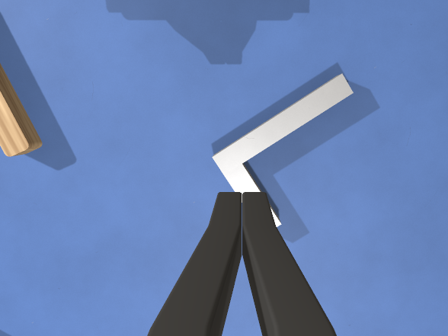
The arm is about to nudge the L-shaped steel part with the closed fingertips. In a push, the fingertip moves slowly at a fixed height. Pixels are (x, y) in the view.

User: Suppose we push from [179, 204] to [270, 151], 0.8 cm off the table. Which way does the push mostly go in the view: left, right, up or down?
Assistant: right

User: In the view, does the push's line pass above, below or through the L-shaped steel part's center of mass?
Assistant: Through it

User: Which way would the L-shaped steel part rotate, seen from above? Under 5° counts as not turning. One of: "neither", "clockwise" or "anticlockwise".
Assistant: neither
